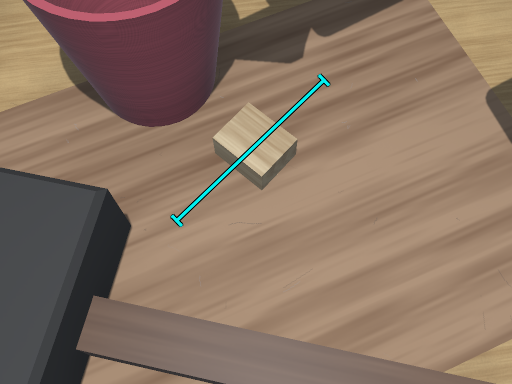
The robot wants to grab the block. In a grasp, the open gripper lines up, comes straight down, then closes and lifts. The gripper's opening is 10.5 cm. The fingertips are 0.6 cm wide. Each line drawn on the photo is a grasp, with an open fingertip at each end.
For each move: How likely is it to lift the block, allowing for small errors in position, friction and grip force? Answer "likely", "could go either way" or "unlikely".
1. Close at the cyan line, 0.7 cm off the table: likely
